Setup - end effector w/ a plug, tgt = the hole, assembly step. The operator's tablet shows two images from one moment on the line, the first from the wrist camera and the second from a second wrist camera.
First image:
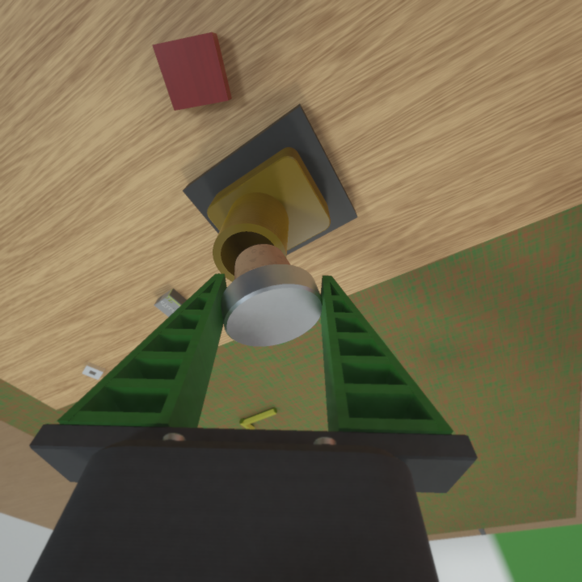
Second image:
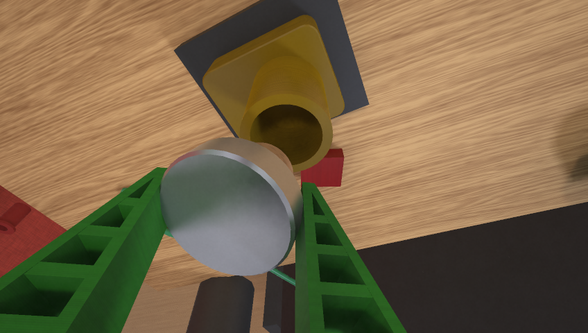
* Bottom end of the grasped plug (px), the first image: [260, 263]
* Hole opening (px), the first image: [249, 257]
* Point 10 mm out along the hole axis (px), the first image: [247, 267]
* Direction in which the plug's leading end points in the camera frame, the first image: [-0.25, -0.75, 0.61]
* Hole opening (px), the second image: [286, 137]
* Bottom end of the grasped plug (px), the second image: [263, 171]
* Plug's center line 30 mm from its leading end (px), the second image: [228, 213]
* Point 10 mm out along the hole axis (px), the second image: [285, 151]
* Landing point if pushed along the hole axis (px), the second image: [267, 147]
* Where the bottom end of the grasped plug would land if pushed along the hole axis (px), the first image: [263, 247]
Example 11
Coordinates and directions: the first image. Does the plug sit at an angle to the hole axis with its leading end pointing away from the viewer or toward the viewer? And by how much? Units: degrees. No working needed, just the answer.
Toward, 8.9°
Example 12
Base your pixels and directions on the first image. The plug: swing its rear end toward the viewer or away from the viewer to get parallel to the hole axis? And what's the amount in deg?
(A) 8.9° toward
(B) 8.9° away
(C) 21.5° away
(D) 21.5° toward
A
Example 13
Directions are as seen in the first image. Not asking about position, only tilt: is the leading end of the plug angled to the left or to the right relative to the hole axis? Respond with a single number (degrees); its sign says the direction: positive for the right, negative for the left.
-19.0
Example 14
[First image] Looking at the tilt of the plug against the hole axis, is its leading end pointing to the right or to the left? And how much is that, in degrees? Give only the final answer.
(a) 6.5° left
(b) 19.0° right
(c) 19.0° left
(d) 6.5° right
c
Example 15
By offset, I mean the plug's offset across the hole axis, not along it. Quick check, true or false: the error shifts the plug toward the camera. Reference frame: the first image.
True
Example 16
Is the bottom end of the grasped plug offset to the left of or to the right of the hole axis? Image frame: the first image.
Right
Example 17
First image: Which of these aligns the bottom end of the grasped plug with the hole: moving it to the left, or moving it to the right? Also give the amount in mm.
Left, 5.8 mm
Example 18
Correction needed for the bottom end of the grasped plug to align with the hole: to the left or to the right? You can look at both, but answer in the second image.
Right
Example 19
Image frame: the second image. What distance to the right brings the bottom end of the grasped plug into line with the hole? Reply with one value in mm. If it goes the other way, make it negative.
7.8
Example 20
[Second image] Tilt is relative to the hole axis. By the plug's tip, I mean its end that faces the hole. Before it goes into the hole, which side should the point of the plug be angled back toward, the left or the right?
It should be angled back toward the left.
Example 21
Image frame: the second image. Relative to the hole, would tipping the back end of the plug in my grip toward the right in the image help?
Yes
